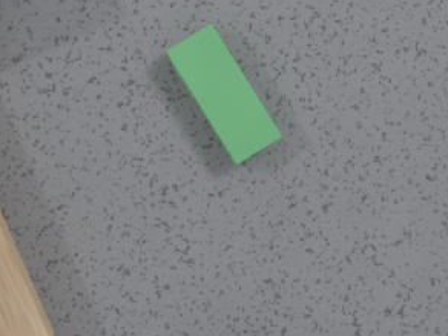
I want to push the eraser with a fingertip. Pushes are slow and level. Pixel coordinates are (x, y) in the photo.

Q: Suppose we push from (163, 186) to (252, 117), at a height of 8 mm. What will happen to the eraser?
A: It slides, and turns counterclockwise by about 40° (seen from above).
